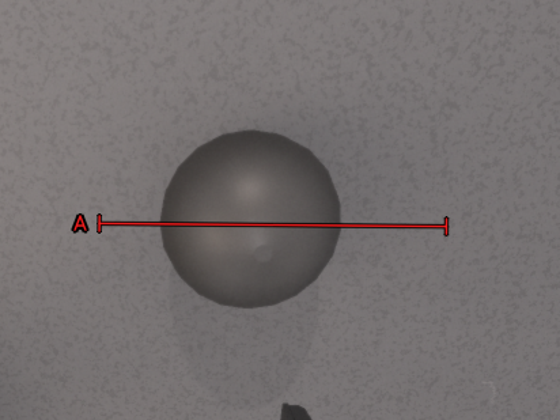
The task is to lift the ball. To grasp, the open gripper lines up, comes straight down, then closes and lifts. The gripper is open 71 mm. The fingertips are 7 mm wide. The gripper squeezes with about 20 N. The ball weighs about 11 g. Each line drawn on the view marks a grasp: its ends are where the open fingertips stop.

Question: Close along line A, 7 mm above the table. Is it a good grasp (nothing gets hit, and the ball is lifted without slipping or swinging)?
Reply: Yes.
